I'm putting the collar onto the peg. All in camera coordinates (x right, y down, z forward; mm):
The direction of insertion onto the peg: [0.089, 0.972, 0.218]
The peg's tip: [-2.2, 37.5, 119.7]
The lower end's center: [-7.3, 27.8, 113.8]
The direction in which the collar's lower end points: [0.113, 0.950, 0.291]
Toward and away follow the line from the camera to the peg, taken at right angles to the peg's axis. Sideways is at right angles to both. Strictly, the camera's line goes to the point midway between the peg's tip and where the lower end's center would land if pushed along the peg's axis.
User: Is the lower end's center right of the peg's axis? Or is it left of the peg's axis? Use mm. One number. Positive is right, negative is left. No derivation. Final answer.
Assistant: -4.4
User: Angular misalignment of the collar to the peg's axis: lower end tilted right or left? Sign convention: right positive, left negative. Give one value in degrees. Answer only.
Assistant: +1.8
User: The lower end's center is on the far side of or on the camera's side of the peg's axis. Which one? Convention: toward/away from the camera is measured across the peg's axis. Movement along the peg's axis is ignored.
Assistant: Camera's side
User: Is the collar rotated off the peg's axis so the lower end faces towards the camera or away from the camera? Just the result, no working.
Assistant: Away
